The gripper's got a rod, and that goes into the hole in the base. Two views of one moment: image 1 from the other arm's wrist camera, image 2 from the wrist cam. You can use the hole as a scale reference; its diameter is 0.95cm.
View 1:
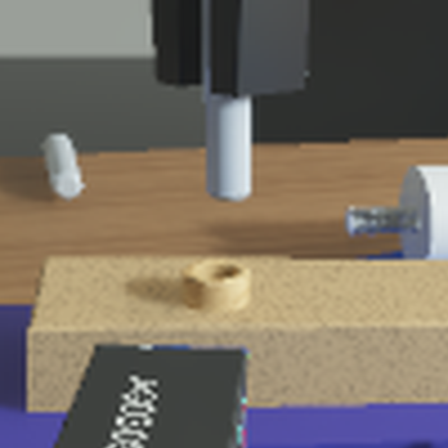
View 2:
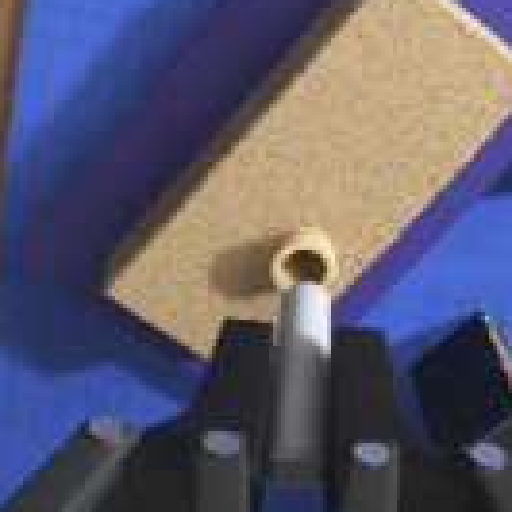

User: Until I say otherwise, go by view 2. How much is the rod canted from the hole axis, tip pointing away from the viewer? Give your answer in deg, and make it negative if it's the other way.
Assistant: 1
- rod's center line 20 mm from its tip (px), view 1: [227, 105]
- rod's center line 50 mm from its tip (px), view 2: [294, 471]
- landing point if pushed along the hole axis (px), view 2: [302, 258]
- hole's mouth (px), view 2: [303, 270]
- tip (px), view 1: [228, 198]
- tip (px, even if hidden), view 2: [305, 298]
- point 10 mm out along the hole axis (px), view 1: [217, 226]
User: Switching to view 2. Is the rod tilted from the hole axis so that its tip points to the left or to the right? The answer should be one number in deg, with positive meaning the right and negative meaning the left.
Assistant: 5
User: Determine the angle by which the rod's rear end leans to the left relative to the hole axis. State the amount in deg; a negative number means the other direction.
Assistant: 5
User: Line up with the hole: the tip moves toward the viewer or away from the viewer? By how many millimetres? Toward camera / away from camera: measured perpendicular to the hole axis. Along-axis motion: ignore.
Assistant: away, 3.0 mm
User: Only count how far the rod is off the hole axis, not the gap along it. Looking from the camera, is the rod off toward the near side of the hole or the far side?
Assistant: Near side
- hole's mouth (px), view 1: [216, 270]
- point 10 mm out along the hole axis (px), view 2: [305, 295]
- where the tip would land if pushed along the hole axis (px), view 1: [226, 267]
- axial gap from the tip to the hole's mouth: 15.6 mm
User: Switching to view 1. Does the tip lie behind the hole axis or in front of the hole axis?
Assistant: behind
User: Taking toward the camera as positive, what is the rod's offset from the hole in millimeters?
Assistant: -2.2 mm
